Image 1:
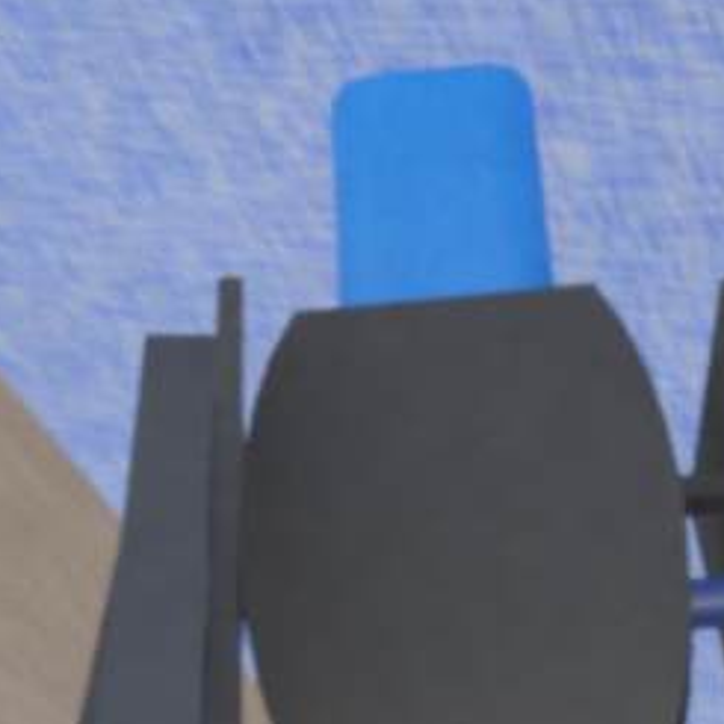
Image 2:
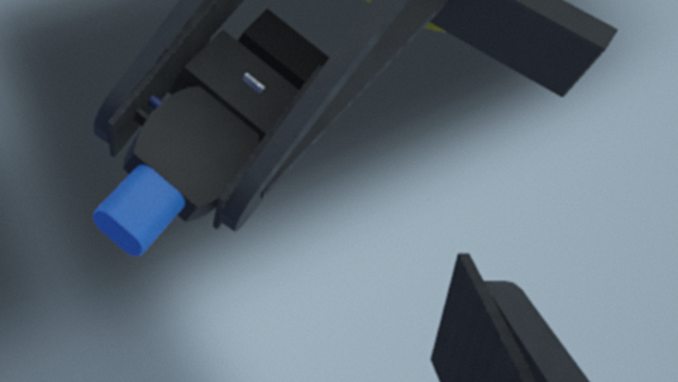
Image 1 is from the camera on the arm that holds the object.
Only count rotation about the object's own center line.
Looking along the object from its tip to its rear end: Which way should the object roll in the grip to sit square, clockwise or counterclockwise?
counterclockwise
